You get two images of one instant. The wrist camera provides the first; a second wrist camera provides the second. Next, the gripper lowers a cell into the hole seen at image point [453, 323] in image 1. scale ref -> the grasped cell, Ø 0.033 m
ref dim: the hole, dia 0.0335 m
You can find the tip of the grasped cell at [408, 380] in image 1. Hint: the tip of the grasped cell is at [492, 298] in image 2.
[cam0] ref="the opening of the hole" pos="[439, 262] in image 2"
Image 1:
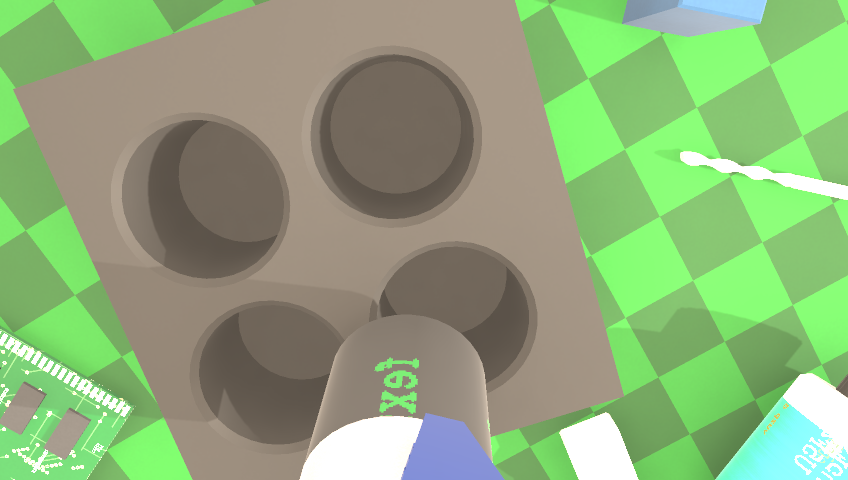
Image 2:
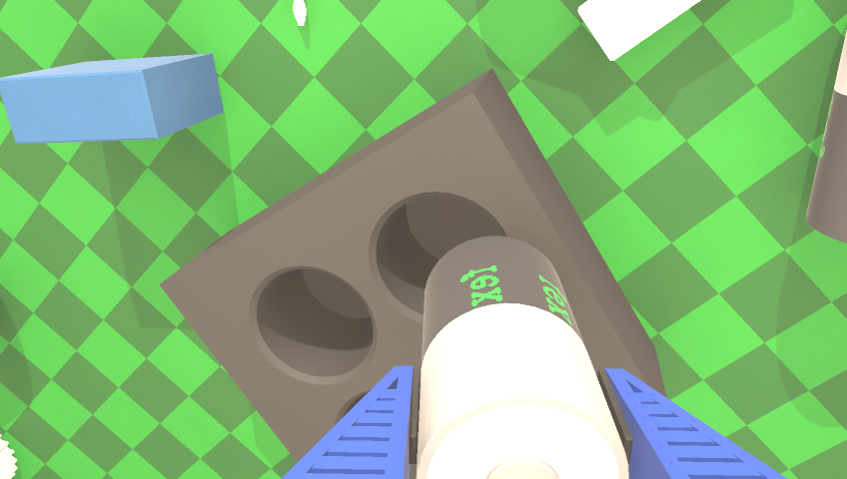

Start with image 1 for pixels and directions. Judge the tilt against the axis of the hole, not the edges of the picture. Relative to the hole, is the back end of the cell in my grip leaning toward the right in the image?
No
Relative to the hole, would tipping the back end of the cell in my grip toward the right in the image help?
Yes
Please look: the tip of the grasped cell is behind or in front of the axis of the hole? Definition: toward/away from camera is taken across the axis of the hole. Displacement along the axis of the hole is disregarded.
Behind
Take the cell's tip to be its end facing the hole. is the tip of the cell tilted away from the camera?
no
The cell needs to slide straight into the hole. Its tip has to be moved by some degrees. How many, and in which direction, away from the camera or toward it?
10 degrees, away from the camera.
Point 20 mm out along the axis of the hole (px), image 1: [460, 360]
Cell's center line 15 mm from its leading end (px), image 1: [403, 426]
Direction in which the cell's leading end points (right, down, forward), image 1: [0.03, -0.39, 0.92]
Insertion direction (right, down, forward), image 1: [-0.02, -0.23, 0.97]
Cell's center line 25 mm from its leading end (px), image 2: [501, 355]
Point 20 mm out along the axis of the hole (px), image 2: [423, 299]
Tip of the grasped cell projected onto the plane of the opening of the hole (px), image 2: [494, 291]
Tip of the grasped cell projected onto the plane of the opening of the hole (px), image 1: [408, 373]
